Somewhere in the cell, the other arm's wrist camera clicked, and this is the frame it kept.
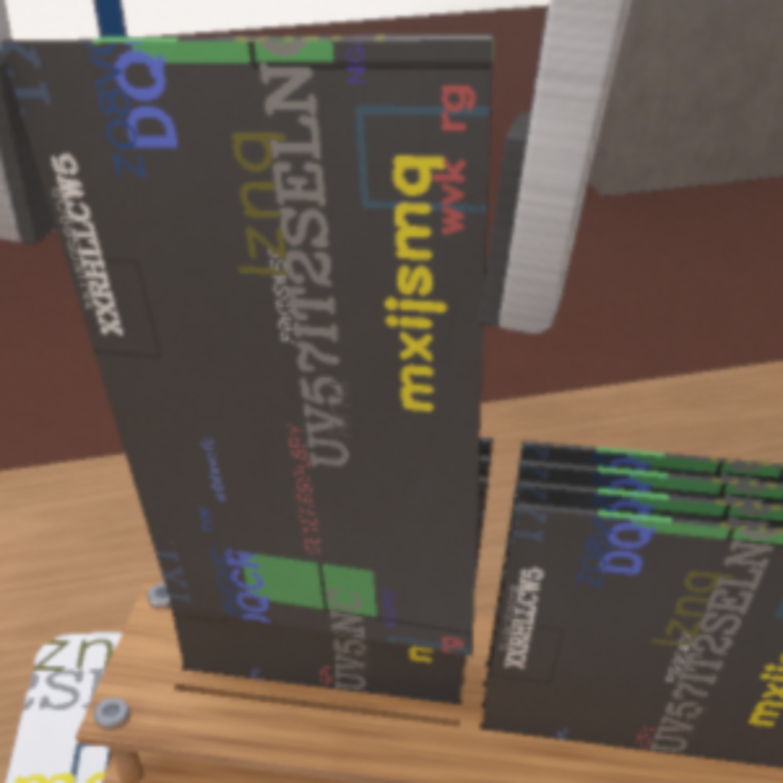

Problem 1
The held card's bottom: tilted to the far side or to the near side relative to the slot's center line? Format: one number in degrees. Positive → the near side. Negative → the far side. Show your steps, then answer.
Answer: If it were straight, the held card would be seen about 44° from end-on
It's seen about 45° from end-on
Its top leans 45 - 44 = 1° to the far side, so its bottom points to the near side
=> 1
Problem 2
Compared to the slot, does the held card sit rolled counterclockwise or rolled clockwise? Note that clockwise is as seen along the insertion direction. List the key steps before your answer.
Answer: Across its bottom, its midline runs from (179, 606) to (464, 653)
Matched to the slot, that would run from (172, 619) to (467, 639)
So it's rolled about 7° clockwise
=> clockwise
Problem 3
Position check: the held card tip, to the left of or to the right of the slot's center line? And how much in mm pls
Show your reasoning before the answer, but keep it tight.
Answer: Bottom at (315, 629), slot at (314, 705)
Gap along the axis ≈ 21.7 mm
Pushed straight in, it lands at (319, 708)
Its miss has a component of 4.9 px right
Scale that way ≈ 5.32 px/mm
Offset = 4.9 / 5.32 = 0.9 mm
=> 0.9 mm right
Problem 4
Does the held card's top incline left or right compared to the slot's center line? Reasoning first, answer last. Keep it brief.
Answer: Bottom at (315, 629)
50 mm back along its center line: (276, 360)
If it were straight, that would be at (302, 362)
The difference has a component of 26.2 px left
At about 7.7 px/mm, that's 26.2 / 7.7 = 3.4 mm
Its top leans asin(3.4 / 50) = 4° that way, so its bottom points right
=> left
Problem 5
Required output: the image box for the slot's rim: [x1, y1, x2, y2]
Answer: [176, 684, 457, 726]
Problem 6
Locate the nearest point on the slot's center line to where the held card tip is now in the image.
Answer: (310, 625)
